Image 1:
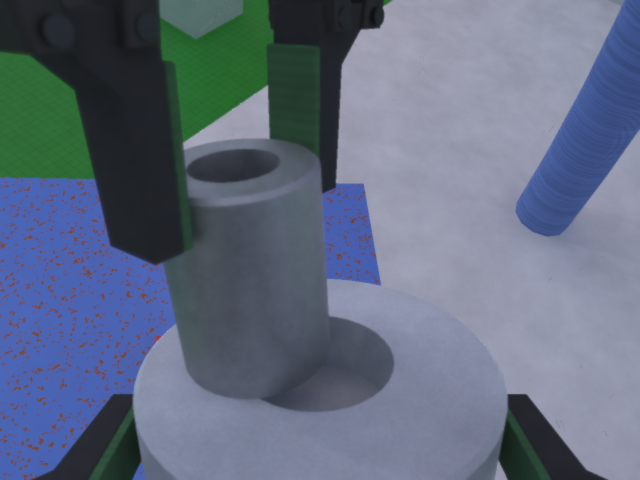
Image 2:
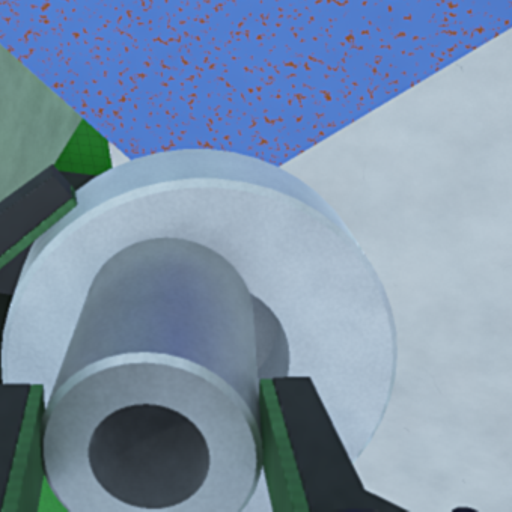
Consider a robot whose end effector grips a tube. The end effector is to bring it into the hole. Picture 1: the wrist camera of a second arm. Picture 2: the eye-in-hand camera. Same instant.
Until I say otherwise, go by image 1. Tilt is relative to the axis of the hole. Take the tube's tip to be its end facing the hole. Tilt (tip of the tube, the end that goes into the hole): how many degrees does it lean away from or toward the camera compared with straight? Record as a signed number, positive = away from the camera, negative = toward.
4°
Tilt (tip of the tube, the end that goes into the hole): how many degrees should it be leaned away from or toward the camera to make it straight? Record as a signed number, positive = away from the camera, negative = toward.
-4°
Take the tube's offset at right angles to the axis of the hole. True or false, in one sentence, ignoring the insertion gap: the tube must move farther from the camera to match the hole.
False, it must not move farther from the camera.
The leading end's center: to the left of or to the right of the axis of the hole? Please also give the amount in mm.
15.3 mm left
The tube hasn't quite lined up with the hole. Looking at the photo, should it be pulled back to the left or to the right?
It should be pulled back to the right.
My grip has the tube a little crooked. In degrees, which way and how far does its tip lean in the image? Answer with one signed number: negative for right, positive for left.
-4°
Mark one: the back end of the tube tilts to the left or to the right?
left
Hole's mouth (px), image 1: (314, 357)
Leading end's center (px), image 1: (258, 345)
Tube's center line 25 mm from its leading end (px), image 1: (247, 268)
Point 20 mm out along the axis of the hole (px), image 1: (314, 292)
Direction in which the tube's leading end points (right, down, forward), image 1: [0.05, 0.88, 0.48]
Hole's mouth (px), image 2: (201, 362)
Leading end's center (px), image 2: (168, 315)
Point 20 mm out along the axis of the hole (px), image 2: (207, 409)
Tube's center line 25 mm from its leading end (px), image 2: (160, 372)
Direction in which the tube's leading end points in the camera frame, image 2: [0.09, -0.28, 0.96]
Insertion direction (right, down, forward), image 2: [-0.01, -0.27, 0.96]
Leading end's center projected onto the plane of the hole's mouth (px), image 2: (168, 311)
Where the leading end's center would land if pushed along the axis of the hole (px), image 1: (258, 352)
